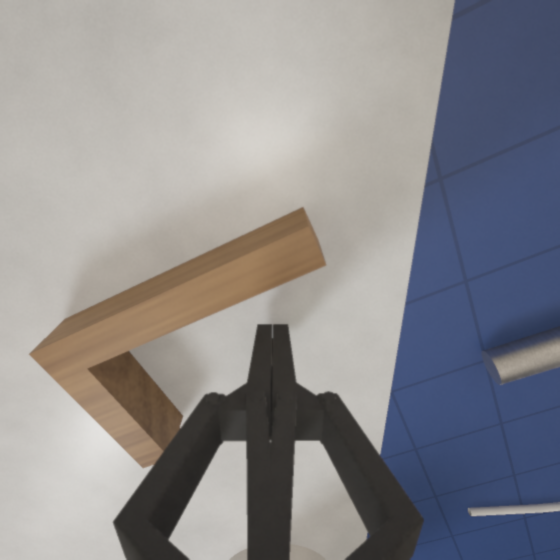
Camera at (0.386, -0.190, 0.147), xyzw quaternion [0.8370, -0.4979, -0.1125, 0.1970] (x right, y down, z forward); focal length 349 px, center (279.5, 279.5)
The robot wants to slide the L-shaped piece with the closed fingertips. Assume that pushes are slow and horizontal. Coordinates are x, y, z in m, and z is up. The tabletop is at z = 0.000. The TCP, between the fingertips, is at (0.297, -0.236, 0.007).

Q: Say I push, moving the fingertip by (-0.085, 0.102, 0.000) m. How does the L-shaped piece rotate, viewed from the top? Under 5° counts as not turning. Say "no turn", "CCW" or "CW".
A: CW

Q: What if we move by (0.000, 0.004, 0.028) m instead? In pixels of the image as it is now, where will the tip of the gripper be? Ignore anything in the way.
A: (263, 372)

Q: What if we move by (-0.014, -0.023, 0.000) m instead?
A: (299, 374)

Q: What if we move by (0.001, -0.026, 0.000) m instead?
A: (319, 355)

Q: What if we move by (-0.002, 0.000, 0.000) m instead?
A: (270, 340)

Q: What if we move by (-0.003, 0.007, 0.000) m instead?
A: (256, 335)
